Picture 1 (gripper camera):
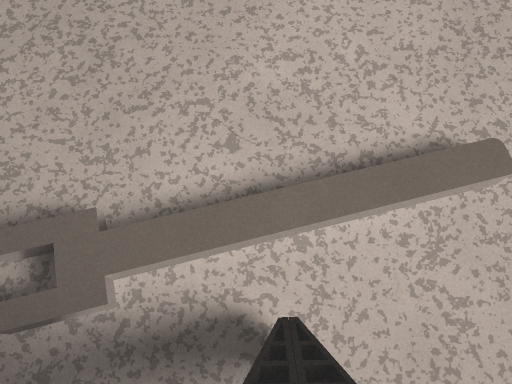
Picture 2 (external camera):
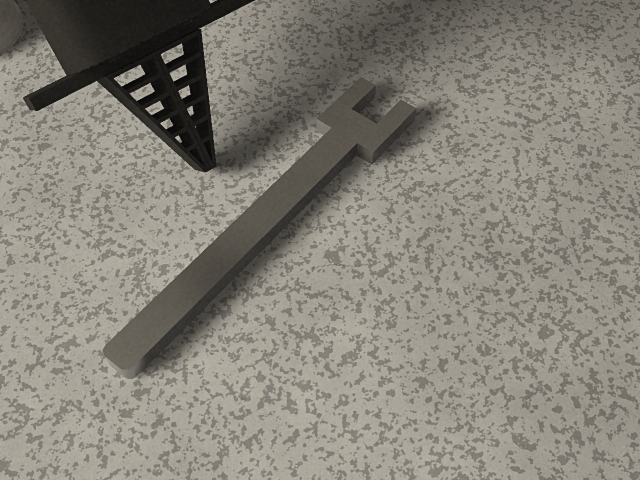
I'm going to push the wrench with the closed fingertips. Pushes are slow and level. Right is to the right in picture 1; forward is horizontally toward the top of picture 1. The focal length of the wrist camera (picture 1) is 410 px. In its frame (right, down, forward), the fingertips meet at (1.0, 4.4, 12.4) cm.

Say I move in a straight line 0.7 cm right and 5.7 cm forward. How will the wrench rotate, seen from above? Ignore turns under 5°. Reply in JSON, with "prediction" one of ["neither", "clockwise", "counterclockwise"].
{"prediction": "counterclockwise"}
